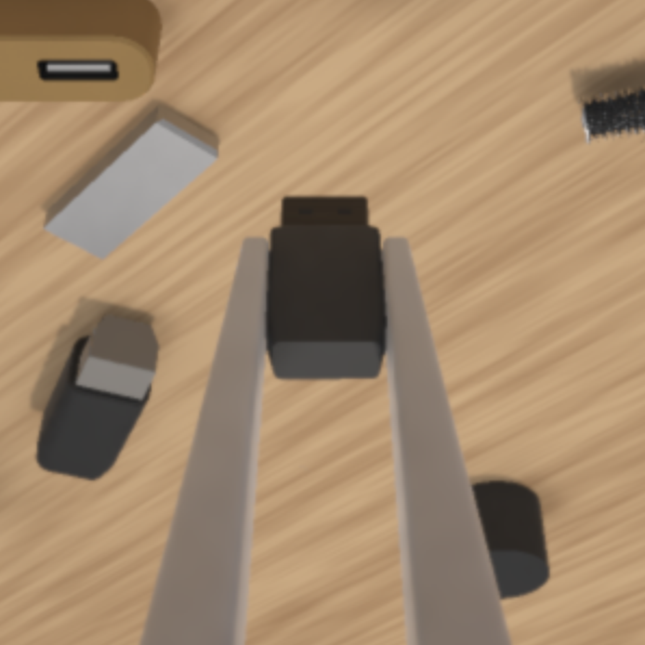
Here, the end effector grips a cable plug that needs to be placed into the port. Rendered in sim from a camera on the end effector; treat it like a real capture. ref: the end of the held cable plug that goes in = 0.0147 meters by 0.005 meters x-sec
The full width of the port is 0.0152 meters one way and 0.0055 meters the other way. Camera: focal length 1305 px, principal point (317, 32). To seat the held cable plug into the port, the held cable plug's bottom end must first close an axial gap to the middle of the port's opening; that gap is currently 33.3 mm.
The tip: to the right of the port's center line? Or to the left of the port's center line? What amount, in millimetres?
Right, 46.4 mm

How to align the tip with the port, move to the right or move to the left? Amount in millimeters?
Left, 46.4 mm

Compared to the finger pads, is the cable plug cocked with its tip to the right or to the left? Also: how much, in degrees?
0°

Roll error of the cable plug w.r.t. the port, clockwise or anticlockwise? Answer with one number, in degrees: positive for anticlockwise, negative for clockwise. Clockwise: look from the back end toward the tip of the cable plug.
0

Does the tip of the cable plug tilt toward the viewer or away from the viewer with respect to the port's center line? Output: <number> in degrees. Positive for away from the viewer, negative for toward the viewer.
14

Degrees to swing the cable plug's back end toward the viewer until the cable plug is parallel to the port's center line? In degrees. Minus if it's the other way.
-14

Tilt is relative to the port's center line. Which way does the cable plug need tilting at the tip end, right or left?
Left
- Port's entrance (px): (78, 70)
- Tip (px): (324, 207)
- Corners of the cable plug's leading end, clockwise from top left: (281, 194), (367, 194), (367, 219), (281, 219)
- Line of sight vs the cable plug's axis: 33°
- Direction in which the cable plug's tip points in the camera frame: [0.00, -0.43, 0.90]
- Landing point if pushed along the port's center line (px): (324, 76)
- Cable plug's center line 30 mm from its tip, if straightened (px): (324, 353)
